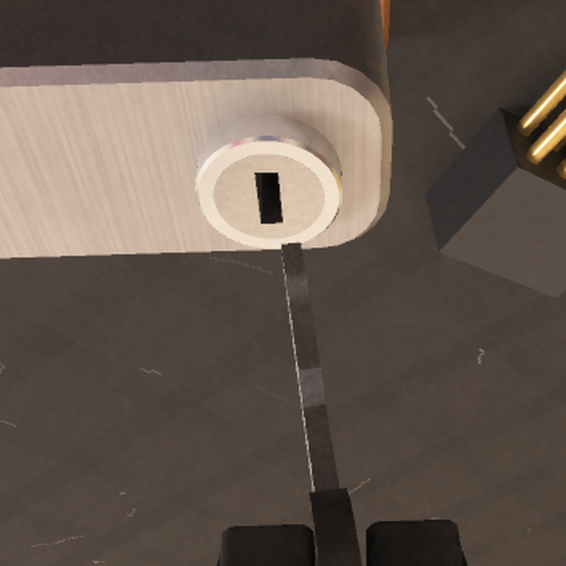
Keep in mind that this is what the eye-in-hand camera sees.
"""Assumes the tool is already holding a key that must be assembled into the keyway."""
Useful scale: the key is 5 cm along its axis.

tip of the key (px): (291, 250)
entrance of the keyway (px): (269, 198)
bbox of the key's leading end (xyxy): [280, 242, 301, 258]
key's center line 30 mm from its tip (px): (325, 486)
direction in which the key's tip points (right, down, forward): [-0.13, -0.83, 0.53]
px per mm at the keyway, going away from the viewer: 6.2
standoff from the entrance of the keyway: 11.8 mm
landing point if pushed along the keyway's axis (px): (291, 177)
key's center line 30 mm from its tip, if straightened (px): (291, 489)
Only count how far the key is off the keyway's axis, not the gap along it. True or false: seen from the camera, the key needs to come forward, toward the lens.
False
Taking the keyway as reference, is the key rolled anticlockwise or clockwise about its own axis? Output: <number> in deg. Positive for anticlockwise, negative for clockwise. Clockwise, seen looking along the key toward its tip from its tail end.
0
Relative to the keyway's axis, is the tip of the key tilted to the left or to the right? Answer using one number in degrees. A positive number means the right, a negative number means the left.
-6
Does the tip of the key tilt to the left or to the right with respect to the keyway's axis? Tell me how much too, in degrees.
left, 6°
